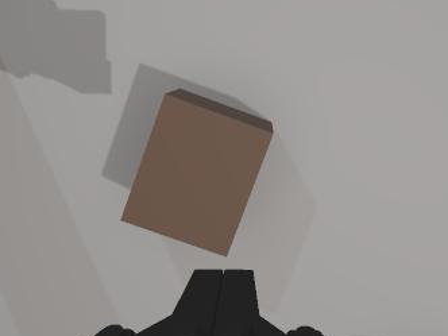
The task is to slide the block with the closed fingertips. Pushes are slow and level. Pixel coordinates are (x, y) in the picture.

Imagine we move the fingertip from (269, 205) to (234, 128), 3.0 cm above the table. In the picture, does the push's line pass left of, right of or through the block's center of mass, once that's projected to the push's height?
Right of it

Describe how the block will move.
It slides, and turns counterclockwise by about 30° (seen from above).
